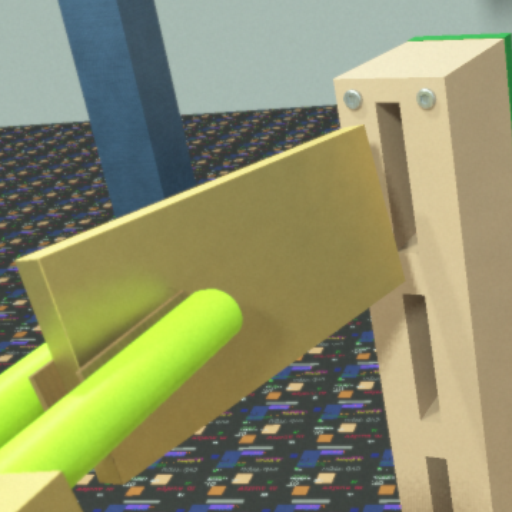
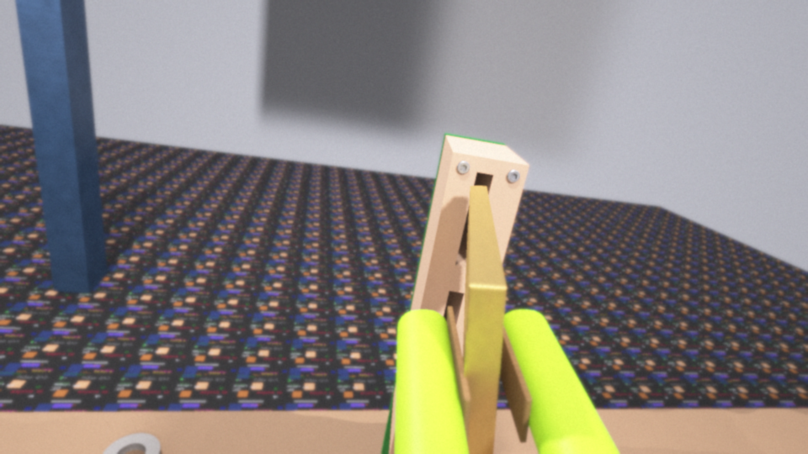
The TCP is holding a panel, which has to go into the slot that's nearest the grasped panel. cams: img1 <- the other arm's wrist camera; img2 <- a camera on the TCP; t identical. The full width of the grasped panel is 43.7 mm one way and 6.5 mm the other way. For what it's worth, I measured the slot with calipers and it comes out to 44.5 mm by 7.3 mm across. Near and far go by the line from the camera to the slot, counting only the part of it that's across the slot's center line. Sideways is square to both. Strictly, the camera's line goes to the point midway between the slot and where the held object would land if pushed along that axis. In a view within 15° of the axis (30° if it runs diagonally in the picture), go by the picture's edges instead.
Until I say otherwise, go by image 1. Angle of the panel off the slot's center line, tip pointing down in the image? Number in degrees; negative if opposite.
7

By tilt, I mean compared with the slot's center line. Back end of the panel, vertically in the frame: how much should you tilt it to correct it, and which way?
7°, down

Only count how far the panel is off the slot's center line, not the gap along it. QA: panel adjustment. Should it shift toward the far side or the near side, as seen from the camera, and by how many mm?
Near side, 1.7 mm

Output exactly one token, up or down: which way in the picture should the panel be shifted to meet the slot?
up

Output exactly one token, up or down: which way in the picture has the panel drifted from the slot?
down

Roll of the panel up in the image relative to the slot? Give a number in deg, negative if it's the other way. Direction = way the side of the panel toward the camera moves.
10

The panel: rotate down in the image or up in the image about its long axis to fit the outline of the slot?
down
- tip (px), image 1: [375, 205]
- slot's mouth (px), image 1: [397, 180]
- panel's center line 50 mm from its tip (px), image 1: [253, 273]
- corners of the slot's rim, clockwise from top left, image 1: [374, 102], [399, 102], [419, 253], [396, 252]
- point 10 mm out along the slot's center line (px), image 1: [382, 192]
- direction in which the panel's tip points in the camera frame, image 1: [0.44, -0.33, 0.83]
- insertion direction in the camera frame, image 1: [0.32, -0.39, 0.86]
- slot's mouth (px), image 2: [473, 222]
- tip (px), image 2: [475, 238]
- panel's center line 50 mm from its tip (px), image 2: [477, 287]
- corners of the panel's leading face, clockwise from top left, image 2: [470, 185], [486, 186], [480, 287], [465, 286]
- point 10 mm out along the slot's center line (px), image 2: [476, 229]
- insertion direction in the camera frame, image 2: [0.03, -0.34, 0.94]
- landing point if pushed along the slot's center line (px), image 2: [471, 226]
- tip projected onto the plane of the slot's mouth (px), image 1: [397, 187]

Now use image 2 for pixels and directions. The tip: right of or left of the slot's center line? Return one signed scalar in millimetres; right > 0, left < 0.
-1.5

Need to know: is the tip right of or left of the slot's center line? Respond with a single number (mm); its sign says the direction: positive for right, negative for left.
-1.5

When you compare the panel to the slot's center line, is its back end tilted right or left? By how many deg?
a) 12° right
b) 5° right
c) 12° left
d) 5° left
d

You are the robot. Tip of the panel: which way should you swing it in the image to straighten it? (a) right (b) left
b
